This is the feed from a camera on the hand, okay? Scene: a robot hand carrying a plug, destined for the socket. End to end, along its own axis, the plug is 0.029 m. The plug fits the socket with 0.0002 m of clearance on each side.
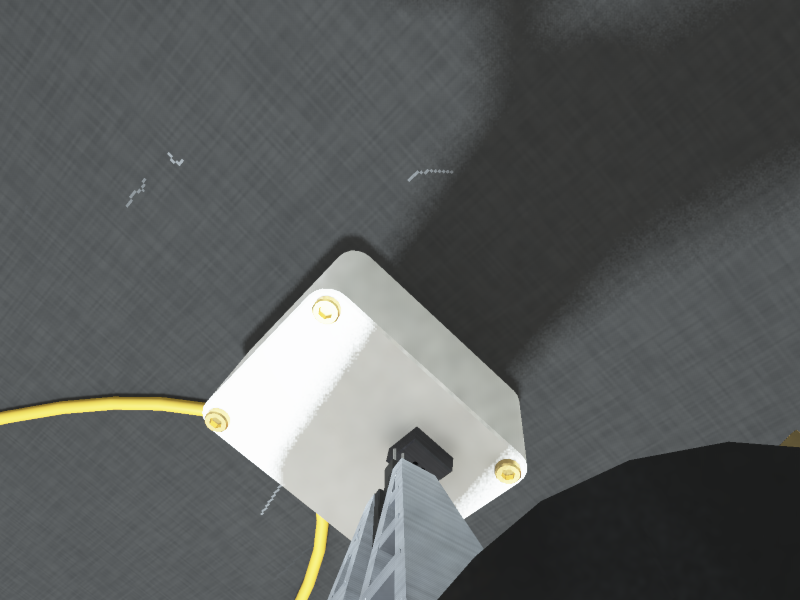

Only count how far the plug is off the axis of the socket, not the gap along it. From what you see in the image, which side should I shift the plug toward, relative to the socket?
The right

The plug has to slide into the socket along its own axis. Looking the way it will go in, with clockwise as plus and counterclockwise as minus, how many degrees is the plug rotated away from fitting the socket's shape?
-11°

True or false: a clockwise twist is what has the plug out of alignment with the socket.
False

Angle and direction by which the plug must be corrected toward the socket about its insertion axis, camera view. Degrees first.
11° clockwise

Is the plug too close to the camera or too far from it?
Too close

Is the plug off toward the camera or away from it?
toward

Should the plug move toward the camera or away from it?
away
